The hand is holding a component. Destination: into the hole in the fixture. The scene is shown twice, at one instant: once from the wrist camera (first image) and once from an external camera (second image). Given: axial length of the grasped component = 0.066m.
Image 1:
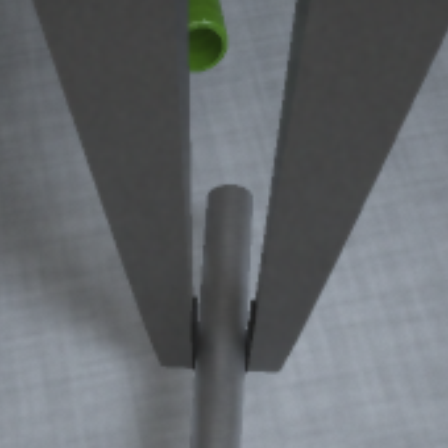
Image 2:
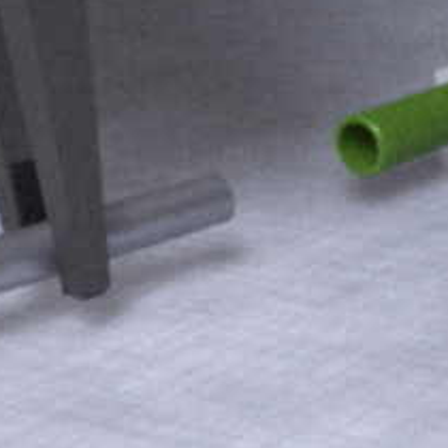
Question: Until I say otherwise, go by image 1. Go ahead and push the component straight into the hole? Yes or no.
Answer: No. Tilt the component's back end 12° right, pivoting on its tip. Then slide it straight in.
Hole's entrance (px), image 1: (199,49)
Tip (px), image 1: (229,199)
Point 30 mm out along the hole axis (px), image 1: (222,165)
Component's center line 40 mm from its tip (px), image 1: (218,392)
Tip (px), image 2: (219,197)
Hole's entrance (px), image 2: (358,146)
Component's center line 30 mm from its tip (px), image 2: (61,245)
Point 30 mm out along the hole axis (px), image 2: (251,186)
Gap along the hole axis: 38 mm
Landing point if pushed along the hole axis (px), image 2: (359,146)
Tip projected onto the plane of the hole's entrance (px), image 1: (200,48)
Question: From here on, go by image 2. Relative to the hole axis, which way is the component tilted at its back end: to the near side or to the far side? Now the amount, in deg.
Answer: Far side, 12°
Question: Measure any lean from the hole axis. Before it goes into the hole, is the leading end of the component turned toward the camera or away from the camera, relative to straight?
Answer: toward
